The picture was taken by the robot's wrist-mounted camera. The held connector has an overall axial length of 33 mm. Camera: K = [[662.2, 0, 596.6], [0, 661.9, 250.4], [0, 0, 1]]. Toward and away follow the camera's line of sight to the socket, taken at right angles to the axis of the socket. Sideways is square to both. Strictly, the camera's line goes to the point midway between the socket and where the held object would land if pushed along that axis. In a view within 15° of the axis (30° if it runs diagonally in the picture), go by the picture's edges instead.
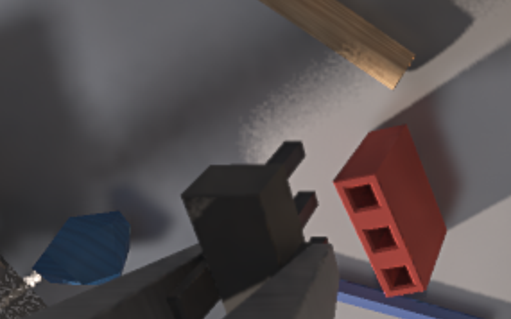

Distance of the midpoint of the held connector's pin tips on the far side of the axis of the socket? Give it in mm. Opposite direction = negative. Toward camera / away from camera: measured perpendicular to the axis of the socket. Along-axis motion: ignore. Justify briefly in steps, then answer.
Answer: Leading end at [308, 197], socket at [381, 239]
Gap along the axis ≈ 10.7 mm
Pushed straight in, it lands at [324, 176]
Its miss has a component of 26.5 px toward the camera
Scale that way ≈ 3.42 px/mm
Offset = 26.5 / 3.42 = 7.7 mm
Answer: -7.7
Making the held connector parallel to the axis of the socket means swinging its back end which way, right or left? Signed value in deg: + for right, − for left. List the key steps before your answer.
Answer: Leading end at [308, 197]
30 mm back along its center line: [256, 276]
If it were straight, that would be at [250, 273]
The difference has a component of 6.3 px right
At about 5.87 px/mm, that's 6.3 / 5.87 = 1.1 mm
Its back end leans asin(1.1 / 30) = 2° that way, so its leading end points left
Answer: -2
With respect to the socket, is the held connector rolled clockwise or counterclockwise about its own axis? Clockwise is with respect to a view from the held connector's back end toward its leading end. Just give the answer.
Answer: Clockwise
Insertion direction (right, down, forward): [-0.01, -0.53, 0.85]
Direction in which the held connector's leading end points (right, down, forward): [-0.04, -0.55, 0.83]
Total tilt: 2 degrees
